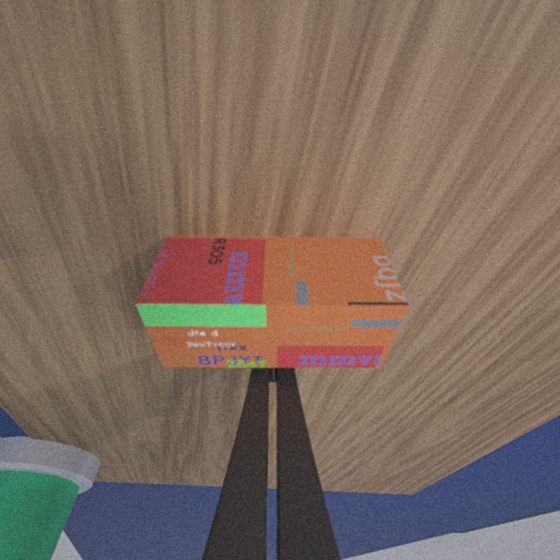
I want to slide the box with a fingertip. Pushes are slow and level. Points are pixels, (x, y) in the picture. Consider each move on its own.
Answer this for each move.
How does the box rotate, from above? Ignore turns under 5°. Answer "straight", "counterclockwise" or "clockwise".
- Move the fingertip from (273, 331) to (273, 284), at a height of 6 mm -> straight
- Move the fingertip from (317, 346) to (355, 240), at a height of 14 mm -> counterclockwise
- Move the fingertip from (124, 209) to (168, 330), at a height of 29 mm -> counterclockwise
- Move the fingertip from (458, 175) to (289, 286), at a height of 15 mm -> clockwise
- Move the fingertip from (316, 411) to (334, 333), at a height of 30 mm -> counterclockwise
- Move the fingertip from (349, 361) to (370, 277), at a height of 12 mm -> counterclockwise
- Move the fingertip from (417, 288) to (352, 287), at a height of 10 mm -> straight
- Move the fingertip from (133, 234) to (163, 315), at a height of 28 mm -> counterclockwise
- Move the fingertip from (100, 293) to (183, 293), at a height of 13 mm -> straight
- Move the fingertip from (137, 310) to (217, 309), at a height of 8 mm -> counterclockwise
